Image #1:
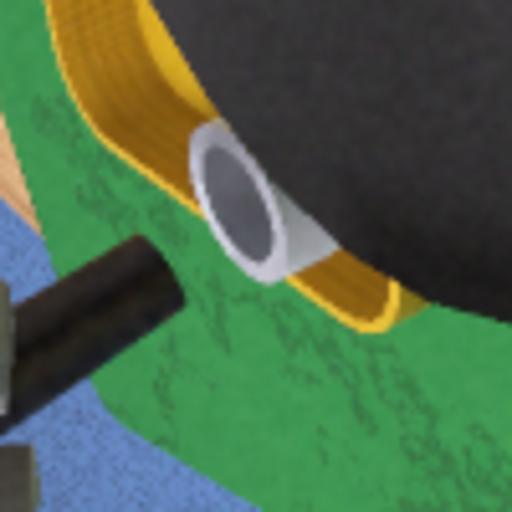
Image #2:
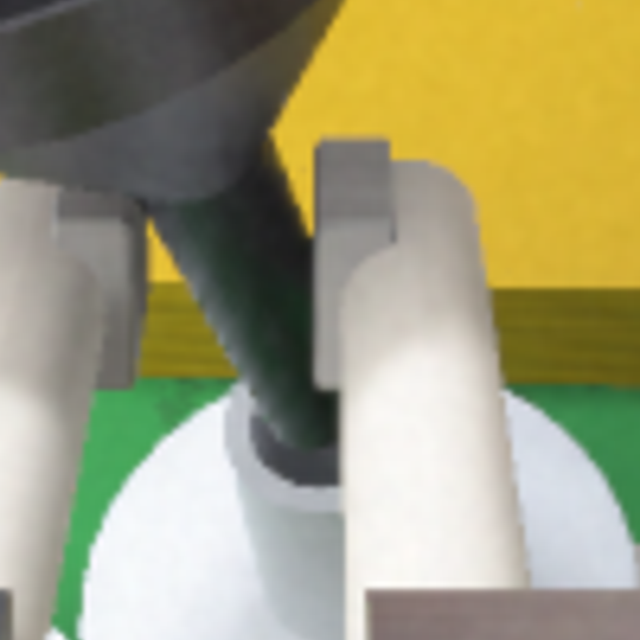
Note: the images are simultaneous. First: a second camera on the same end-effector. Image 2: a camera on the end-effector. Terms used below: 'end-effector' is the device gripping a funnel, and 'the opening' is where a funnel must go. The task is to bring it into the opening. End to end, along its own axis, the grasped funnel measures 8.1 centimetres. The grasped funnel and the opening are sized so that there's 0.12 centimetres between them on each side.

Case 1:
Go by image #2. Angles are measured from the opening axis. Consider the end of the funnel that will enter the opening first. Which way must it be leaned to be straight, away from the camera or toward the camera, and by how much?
Away from the camera, 2°
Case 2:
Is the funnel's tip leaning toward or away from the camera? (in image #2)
It's leaning toward the camera.
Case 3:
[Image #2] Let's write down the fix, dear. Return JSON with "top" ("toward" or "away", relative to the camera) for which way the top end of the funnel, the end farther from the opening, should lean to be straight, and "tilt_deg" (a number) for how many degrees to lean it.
{"top": "toward", "tilt_deg": 2}
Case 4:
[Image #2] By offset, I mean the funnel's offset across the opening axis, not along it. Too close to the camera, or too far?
Too close.
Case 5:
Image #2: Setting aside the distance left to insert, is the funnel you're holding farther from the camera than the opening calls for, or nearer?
Nearer
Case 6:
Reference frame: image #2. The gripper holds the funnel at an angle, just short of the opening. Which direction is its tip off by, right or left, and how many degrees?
Right, 9 degrees
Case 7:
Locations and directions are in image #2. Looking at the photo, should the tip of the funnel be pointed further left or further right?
It should be pointed further left.
